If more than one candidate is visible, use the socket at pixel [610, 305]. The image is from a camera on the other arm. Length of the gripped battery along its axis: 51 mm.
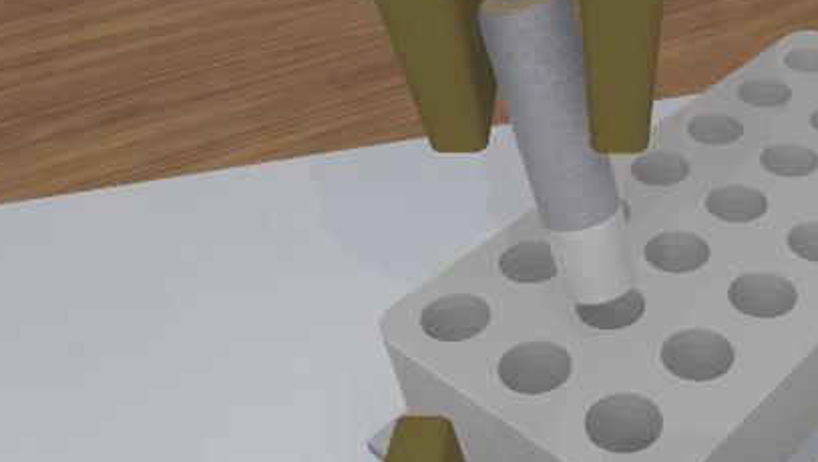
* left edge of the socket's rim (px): (575, 307)
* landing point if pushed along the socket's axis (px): (604, 350)
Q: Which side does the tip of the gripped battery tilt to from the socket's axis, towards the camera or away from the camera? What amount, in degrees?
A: towards, 8°
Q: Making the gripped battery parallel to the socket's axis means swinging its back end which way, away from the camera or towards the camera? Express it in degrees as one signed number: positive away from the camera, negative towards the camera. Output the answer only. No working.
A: -8
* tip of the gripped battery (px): (601, 283)
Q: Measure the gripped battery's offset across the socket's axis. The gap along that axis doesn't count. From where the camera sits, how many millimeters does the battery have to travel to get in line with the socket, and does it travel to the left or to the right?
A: 2 mm, to the right
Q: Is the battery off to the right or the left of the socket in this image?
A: The left
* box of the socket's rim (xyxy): [575, 282, 645, 329]
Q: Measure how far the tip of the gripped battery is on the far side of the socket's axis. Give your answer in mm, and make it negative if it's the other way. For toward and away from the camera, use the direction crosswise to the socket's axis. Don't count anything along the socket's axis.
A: -14
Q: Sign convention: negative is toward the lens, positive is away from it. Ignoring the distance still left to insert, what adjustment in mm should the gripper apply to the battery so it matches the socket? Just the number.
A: 14
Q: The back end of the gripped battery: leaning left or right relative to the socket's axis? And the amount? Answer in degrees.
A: left, 11°
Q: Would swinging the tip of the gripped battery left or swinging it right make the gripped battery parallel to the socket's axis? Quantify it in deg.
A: left, 11°
